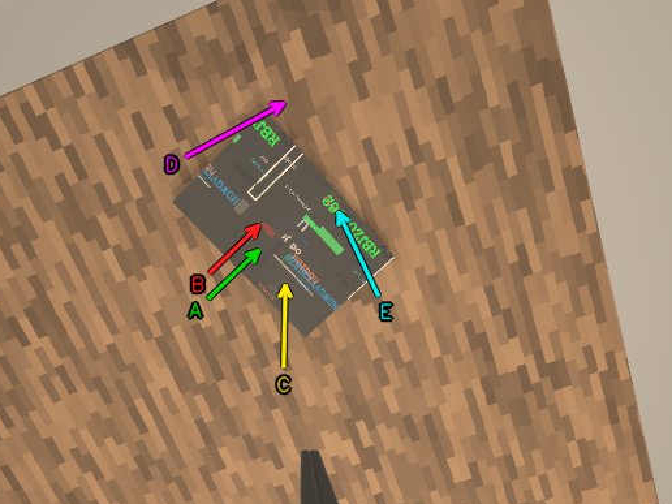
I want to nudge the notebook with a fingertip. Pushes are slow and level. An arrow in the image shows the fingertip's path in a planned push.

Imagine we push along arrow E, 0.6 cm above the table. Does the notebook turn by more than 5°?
Yes
